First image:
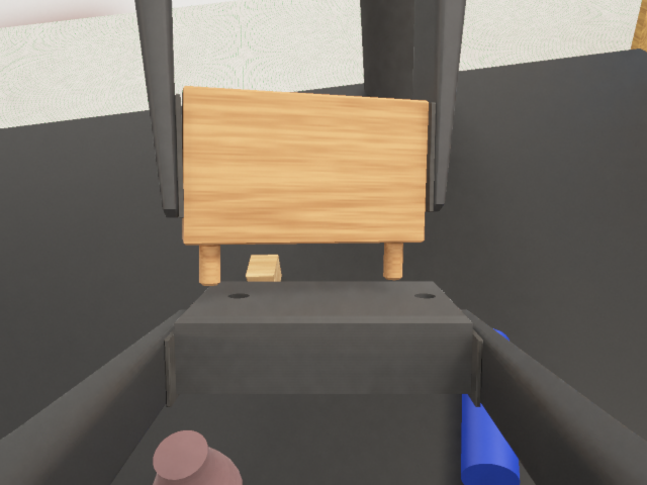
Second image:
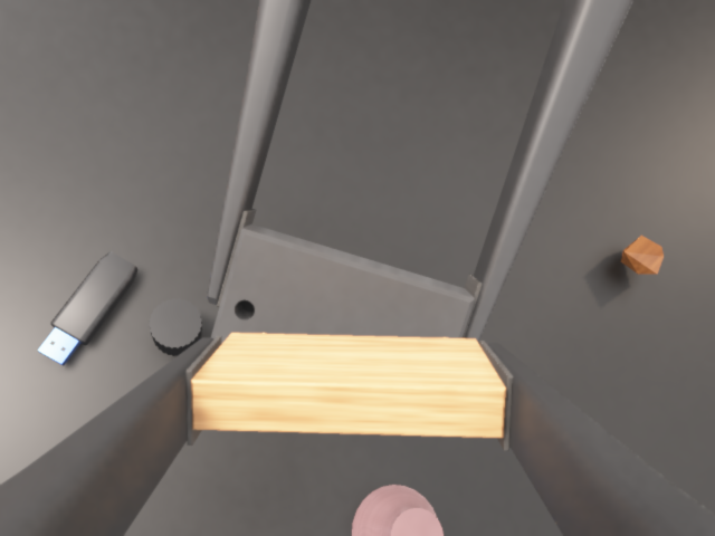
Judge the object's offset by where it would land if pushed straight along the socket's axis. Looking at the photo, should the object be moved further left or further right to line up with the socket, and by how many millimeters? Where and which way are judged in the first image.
Further right, 6.2 mm

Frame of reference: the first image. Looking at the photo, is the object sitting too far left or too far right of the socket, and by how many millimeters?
Too far left, 6.2 mm

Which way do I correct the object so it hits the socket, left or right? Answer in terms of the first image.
right
